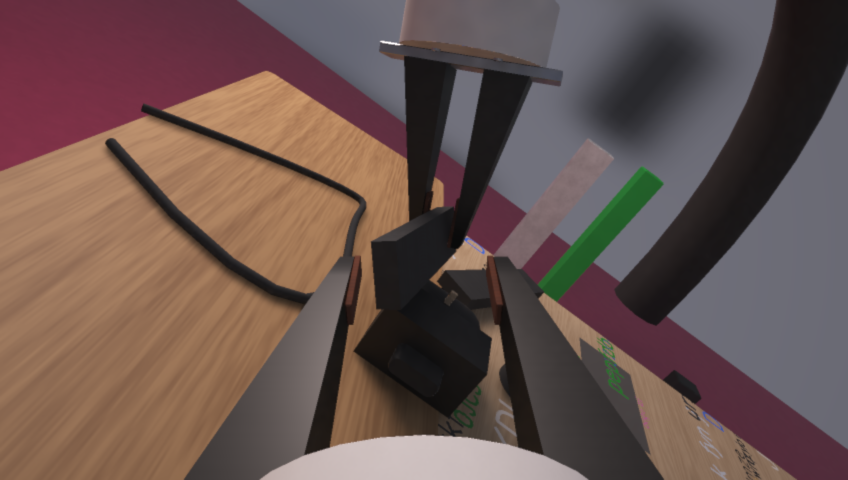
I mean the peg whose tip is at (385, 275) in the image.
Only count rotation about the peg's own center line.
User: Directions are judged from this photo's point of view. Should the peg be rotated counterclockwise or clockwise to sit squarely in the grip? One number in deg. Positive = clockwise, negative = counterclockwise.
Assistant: 15
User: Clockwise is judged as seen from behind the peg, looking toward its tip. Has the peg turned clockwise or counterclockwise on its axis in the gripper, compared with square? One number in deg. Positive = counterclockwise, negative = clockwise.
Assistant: -15
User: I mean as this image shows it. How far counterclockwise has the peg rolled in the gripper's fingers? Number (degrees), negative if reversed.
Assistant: 15
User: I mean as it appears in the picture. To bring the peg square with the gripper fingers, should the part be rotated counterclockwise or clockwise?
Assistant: Clockwise
